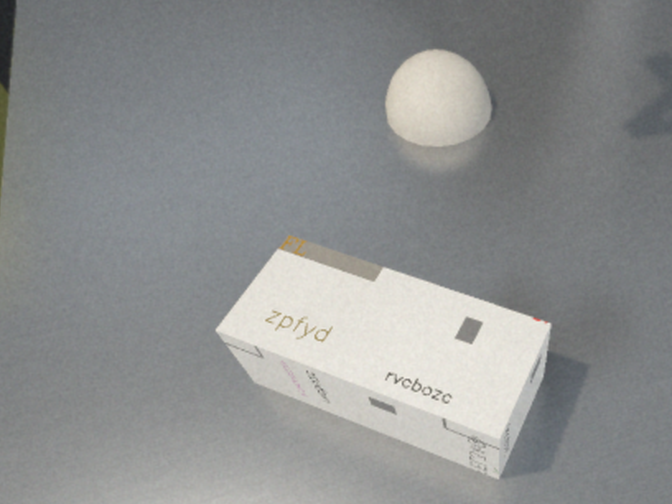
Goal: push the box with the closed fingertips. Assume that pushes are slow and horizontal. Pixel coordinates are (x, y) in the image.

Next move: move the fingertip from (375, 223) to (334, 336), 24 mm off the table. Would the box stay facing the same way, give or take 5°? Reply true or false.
false
